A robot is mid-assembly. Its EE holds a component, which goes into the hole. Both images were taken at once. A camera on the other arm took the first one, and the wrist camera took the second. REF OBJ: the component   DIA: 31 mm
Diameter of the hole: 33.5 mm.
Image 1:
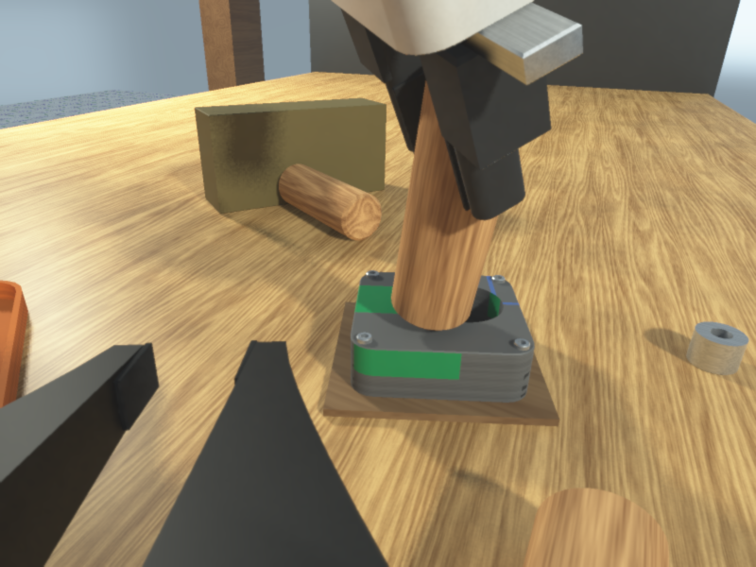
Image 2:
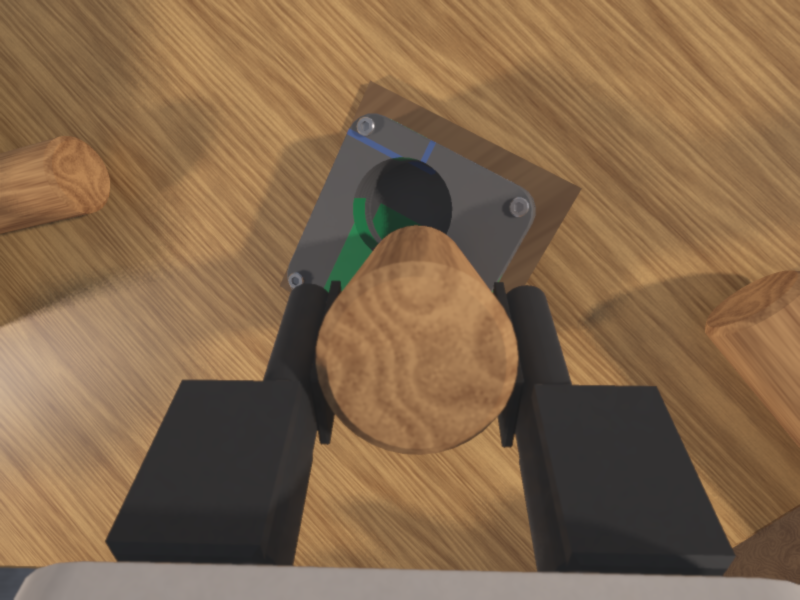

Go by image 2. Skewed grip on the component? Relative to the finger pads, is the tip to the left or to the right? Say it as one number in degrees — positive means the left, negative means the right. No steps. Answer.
0
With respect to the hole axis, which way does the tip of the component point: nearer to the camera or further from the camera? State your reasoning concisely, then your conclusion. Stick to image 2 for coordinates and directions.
Tip at [417, 274]
50 mm back along its center line: [416, 307]
If it were straight, that would be at [363, 302]
The difference has a component of 47.6 px nearer to the camera
At about 4.14 px/mm, that's 47.6 / 4.14 = 11.5 mm
Its tail end leans asin(11.5 / 50) = 13° that way, so its tip points further from the camera
So: Further
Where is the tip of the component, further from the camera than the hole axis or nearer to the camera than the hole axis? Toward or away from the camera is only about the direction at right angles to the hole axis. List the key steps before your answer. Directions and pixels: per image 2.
Image 2: tip at [417, 274], hole at [401, 210]
Image 1: tip at [430, 305], hole at [462, 302]
Let g be the gap along the axis, d the offset away from image 2's camera, and s the offset downward in image 2
s ≈ 21.1 mm
In image 2 it looks -4.0 mm out along the axis: 0.27 g + 0.94 d - 0.21 s = -4.0
In image 1 it looks -2.6 mm out along the axis: 0.89 g + 0.29 d - 0.36 s = -2.6
Solving: g = 6.0 mm, d = -1.3 mm
So: Nearer
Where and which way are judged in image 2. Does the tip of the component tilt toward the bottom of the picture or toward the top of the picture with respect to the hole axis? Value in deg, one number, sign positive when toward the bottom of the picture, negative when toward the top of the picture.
-5
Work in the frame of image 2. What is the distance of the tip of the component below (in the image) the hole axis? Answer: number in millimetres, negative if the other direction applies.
+21.1
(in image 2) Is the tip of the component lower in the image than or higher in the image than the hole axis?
Lower
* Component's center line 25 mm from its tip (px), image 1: [441, 254]
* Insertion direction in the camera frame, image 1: [-0.02, 0.90, 0.44]
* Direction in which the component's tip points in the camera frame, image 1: [-0.11, 0.77, 0.63]
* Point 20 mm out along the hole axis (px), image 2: [382, 211]
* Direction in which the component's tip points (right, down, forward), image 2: [0.03, -0.19, 0.98]
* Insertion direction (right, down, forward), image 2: [0.27, -0.17, 0.95]
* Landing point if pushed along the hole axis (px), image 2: [421, 272]
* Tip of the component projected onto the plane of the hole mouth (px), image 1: [429, 319]
